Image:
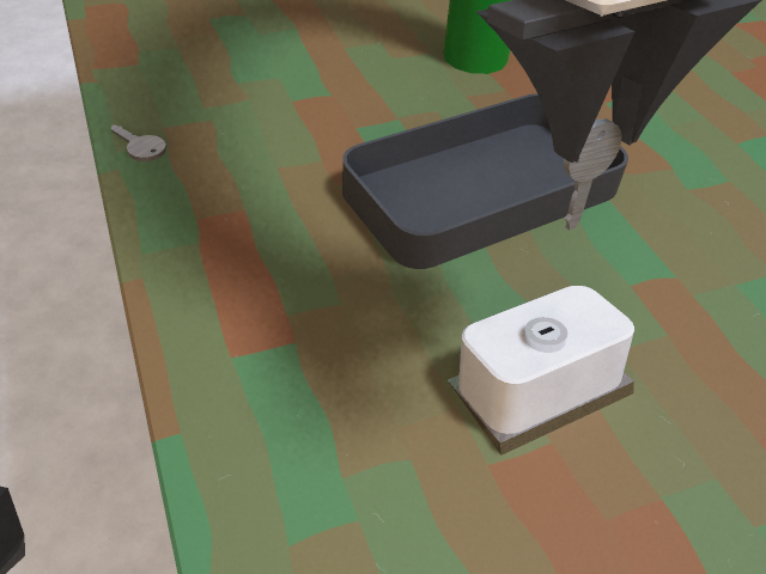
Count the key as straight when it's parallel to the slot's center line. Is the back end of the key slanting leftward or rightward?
It slants rightward.
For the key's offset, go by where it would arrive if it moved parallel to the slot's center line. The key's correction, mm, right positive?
-2.8 mm
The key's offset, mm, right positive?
2.8 mm
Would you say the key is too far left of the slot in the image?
No
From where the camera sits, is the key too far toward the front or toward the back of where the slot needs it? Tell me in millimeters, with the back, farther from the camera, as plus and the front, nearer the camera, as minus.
-3.1 mm
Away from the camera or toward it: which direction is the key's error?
Toward the camera.
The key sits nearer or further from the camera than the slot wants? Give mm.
Nearer, 3.1 mm.
